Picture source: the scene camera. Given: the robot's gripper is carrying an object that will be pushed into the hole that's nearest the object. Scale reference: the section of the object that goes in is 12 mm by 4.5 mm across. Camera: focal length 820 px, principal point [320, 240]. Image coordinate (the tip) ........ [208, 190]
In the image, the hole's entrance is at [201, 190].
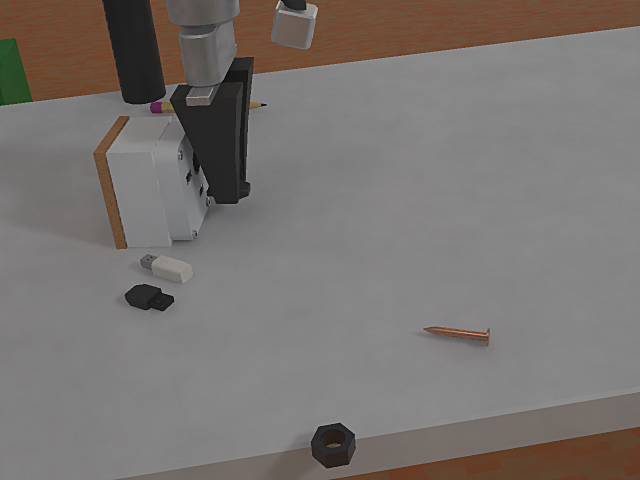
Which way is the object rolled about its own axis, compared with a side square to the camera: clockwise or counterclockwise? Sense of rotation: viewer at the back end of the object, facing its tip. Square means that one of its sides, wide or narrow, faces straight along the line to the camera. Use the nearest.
Counterclockwise
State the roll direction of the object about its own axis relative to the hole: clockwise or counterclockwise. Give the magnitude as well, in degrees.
Can't tell exactly from this view: probably between 17° clockwise and 12° counterclockwise. I'd look again from closer, or from another side.
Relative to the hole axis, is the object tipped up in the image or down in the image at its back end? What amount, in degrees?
0°
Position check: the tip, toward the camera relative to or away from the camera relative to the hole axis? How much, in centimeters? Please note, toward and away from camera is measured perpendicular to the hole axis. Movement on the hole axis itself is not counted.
Hard to tell from this view: probably between 0.5 cm toward and 0.8 cm away. I'd look again from closer, or from another side.
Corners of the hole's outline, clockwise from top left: [202, 183], [203, 189], [200, 197], [199, 191]
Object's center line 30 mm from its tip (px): [248, 189]
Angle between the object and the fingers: 90°
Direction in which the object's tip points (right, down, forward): [-0.99, 0.02, 0.11]
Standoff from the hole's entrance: 0.5 cm
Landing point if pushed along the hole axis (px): [201, 190]
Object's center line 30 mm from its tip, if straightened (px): [247, 189]
